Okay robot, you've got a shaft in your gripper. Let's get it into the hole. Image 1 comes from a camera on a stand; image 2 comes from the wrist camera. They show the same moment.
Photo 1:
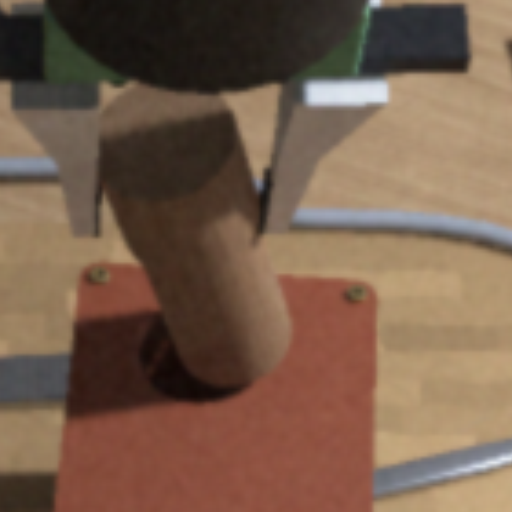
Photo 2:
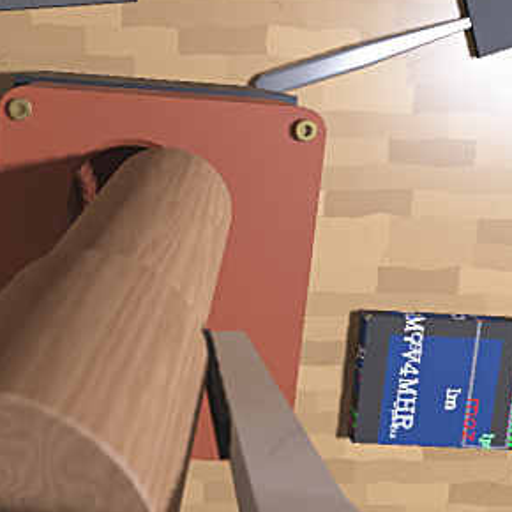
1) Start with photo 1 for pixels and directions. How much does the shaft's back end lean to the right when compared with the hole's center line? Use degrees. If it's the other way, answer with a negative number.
-13
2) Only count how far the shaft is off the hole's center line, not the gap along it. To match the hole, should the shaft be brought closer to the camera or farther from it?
Closer
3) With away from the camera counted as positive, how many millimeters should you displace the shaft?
-2.7 mm
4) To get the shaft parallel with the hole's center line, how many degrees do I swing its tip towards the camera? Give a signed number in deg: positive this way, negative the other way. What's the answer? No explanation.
+10
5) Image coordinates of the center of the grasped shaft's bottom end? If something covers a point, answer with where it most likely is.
[235, 338]
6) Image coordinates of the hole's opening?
[197, 351]
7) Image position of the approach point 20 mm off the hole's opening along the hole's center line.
[203, 306]
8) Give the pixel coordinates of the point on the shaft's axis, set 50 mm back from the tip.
[201, 245]
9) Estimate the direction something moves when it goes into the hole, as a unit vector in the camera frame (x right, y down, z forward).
[0.07, 0.54, 0.84]
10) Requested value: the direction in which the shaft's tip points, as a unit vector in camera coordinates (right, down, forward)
[0.32, 0.40, 0.86]
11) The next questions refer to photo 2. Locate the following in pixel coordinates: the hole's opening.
[129, 208]
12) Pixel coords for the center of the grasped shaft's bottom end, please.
[169, 205]
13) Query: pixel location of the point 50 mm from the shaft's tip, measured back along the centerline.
[120, 304]
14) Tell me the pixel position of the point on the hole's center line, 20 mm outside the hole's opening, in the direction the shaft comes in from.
[131, 228]
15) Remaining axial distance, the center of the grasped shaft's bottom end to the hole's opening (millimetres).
3.8 mm
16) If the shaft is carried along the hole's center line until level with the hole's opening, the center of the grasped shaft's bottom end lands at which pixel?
[168, 201]
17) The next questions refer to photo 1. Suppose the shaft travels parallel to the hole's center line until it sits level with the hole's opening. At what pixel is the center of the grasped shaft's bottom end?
[234, 347]
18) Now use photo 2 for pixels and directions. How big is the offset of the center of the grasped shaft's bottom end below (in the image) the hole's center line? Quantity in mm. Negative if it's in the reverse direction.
-1.6
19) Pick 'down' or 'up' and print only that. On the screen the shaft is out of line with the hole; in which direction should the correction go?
down
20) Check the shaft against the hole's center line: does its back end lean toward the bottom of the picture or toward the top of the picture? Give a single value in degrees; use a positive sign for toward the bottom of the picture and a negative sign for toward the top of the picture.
+8
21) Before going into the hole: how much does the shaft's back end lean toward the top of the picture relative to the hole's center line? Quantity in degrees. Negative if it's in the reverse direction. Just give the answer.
-8
